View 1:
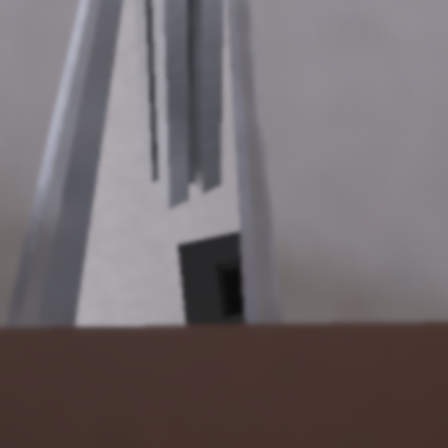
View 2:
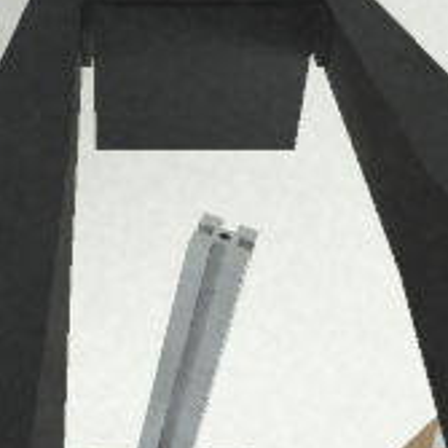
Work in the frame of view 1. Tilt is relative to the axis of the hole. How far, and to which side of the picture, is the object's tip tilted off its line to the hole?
9° to the left
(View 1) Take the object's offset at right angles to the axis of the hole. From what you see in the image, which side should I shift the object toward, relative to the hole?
The right
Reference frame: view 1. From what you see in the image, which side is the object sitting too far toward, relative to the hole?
The left
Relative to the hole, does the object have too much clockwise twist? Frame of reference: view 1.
No.
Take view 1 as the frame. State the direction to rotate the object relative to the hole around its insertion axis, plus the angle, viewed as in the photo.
clockwise, 23°
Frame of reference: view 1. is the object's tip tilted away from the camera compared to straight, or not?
yes
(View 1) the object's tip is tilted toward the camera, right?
no
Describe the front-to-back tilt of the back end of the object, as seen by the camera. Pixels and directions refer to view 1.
Leaning toward the camera
